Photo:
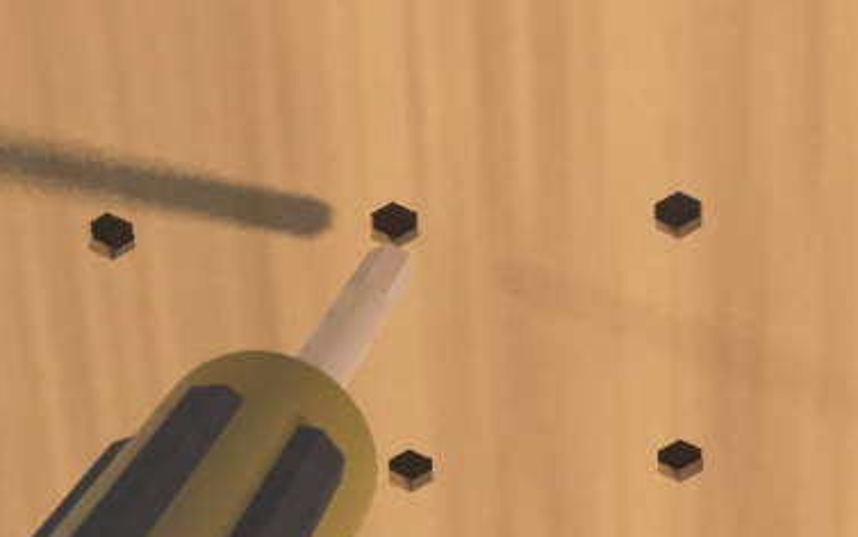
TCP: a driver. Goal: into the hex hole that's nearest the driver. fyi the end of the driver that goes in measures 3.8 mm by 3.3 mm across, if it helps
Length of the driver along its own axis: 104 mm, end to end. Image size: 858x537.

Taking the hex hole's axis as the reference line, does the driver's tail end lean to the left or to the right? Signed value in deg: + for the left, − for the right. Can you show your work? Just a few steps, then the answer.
Leading end at (389, 264)
30 mm back along its center line: (290, 418)
If it were straight, that would be at (365, 502)
The difference has a component of 82.8 px to the left
At about 16.24 px/mm, that's 82.8 / 16.24 = 5.1 mm
Its tail end leans asin(5.1 / 30) = 10° that way, so its leading end points to the right
Answer: +10
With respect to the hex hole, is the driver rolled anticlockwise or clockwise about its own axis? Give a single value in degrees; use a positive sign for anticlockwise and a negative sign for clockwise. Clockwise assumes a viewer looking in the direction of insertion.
-2
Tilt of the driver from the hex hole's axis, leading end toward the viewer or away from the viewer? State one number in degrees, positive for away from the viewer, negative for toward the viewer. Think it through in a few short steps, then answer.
Leading end at (389, 264)
30 mm back along its center line: (290, 418)
If it were straight, that would be at (365, 502)
The difference has a component of 69.0 px toward the viewer
At about 13.67 px/mm, that's 69.0 / 13.67 = 5.0 mm
Its tail end leans asin(5.0 / 30) = 10° that way, so its leading end points away from the viewer
Answer: +10
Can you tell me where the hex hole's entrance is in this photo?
(394, 225)
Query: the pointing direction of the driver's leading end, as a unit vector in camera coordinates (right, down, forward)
[0.15, -0.17, 0.97]
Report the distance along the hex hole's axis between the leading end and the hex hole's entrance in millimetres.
6.7 mm
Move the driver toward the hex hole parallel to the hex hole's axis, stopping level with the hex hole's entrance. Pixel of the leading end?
(393, 223)
